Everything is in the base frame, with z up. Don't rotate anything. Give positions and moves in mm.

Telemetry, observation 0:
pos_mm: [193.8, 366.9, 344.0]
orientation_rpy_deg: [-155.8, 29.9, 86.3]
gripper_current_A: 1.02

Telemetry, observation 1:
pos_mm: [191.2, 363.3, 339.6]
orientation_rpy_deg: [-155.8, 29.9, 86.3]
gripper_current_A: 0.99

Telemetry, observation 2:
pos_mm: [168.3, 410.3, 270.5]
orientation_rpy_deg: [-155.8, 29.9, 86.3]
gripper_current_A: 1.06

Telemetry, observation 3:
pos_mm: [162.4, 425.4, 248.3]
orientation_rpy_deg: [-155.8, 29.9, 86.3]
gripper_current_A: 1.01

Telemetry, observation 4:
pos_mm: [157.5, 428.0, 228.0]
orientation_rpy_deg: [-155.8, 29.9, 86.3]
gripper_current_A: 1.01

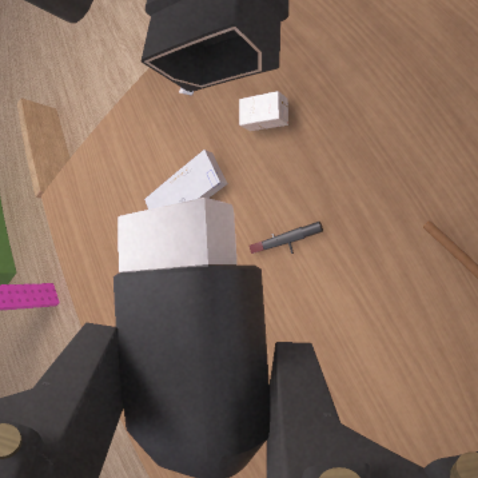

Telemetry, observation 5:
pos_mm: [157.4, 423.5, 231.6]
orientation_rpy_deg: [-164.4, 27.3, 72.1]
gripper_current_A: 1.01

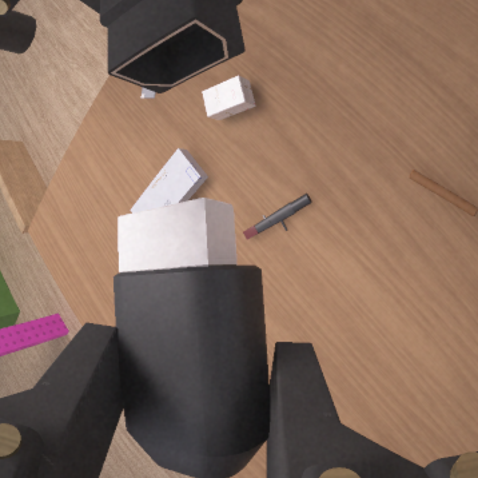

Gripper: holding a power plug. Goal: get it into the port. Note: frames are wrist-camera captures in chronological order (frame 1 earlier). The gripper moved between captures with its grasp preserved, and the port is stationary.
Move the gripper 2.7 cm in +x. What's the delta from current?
[27.0, 0.0, 0.0]
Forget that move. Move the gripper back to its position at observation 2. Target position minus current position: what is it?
[10.9, -13.2, 38.9]
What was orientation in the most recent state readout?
[-164.4, 27.3, 72.1]
